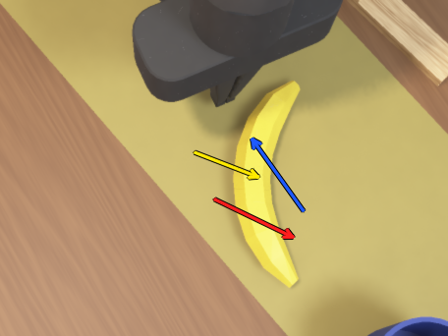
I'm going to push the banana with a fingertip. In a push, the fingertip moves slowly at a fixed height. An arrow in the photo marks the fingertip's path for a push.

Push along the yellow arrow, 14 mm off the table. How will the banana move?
It slides along with almost no turn.

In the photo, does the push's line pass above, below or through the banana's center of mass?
Through it

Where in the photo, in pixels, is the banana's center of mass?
(262, 178)

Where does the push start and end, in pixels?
From (195, 152) to (257, 176)
